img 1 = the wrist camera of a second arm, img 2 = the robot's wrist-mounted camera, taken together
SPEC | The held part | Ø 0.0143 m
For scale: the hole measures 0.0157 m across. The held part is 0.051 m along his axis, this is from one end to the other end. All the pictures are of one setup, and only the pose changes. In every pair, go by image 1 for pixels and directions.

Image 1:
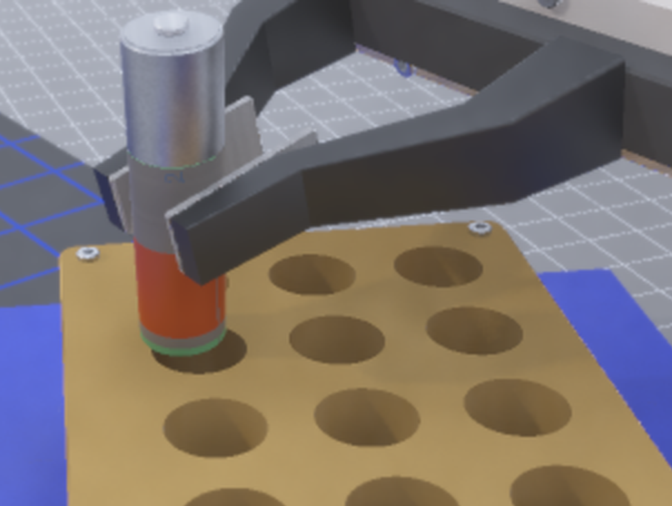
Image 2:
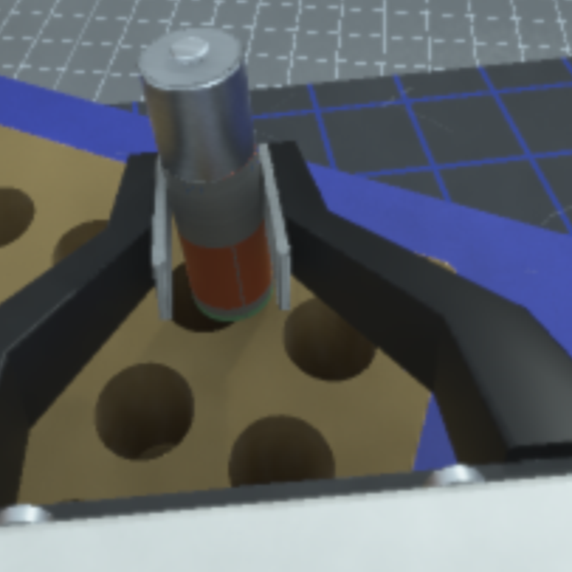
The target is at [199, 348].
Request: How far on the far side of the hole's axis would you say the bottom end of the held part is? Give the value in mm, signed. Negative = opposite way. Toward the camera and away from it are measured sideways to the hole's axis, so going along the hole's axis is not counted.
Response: 4.1
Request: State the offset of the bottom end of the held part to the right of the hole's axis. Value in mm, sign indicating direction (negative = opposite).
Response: -2.6
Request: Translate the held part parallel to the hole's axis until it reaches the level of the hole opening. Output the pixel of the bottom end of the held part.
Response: [182, 335]

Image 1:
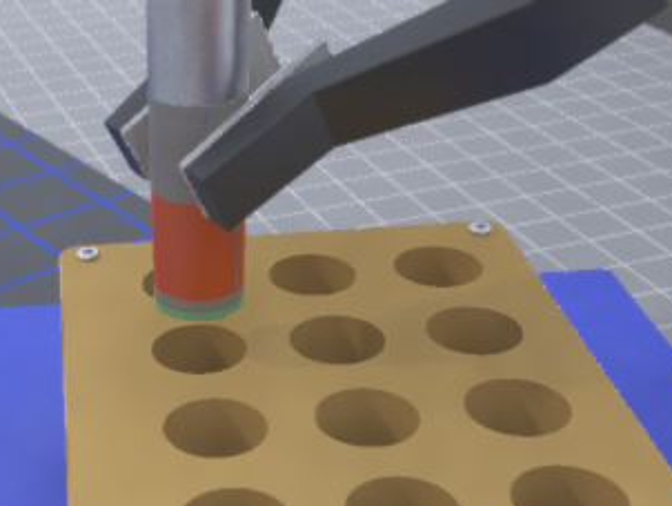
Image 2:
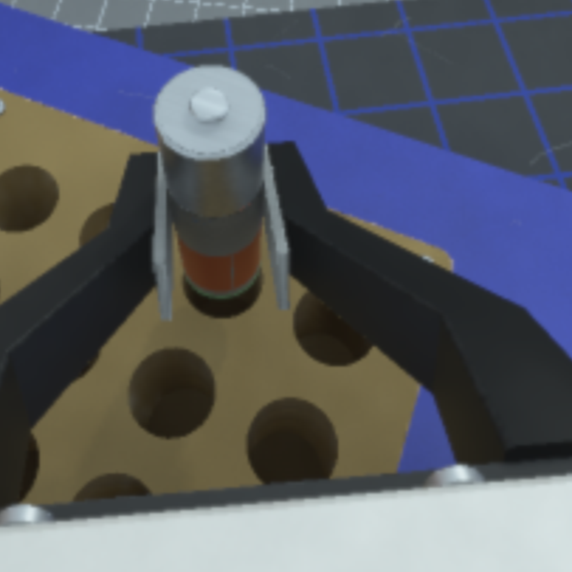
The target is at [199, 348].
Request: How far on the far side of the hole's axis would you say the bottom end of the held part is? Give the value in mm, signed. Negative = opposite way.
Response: 0.0
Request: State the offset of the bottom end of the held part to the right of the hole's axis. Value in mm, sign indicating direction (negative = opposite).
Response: 0.0
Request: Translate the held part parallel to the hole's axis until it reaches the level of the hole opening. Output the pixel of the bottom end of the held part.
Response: [199, 348]

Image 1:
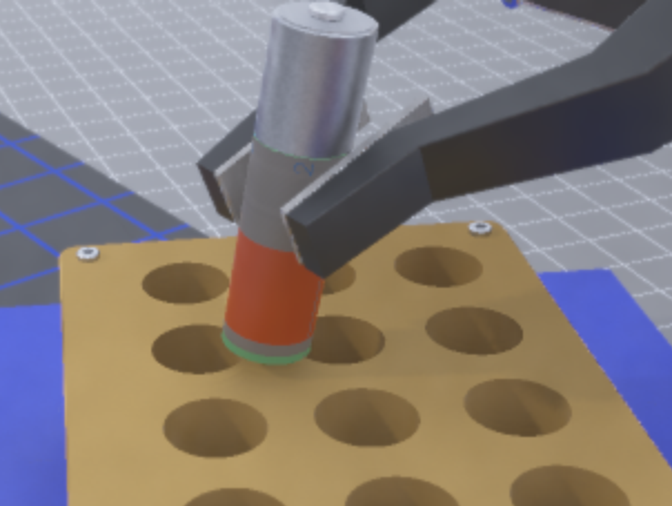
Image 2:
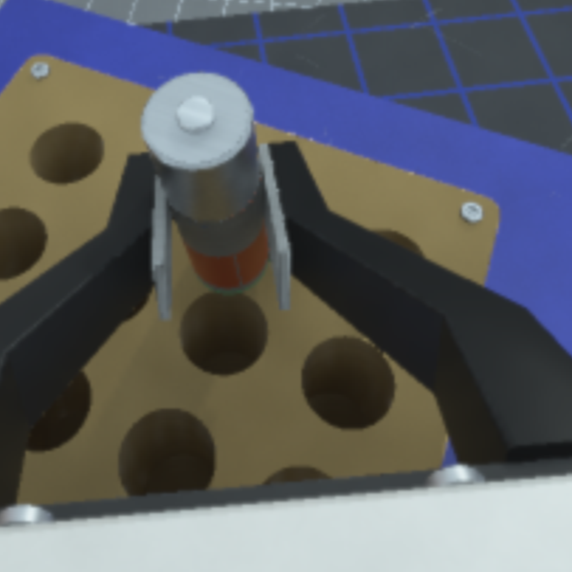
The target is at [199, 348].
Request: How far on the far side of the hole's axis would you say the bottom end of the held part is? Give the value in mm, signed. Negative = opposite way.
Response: -2.5
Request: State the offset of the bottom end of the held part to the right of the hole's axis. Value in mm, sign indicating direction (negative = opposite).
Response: 10.7
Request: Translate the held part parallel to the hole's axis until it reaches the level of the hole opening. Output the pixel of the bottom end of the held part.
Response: [265, 356]

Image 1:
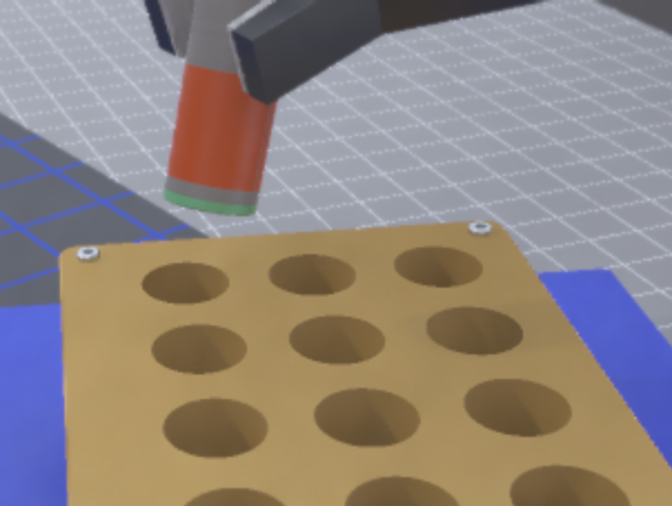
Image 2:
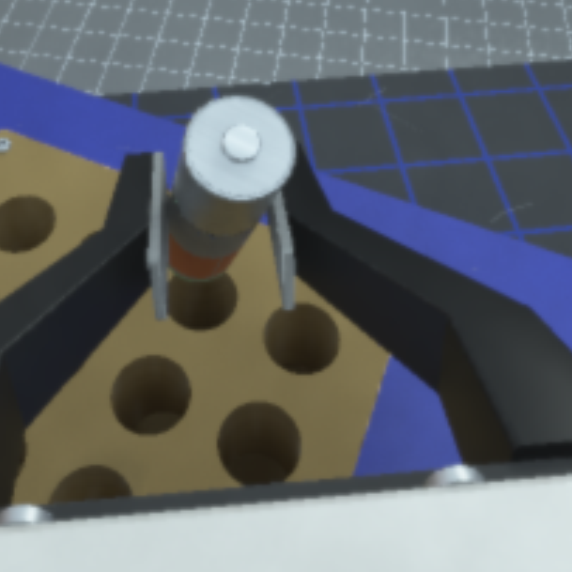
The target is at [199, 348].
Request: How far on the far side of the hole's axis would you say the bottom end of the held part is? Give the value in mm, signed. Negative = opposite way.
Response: 1.1
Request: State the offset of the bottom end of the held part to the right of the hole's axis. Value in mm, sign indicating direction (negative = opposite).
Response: 1.6
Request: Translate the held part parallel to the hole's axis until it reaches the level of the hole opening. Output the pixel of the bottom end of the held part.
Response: [208, 344]
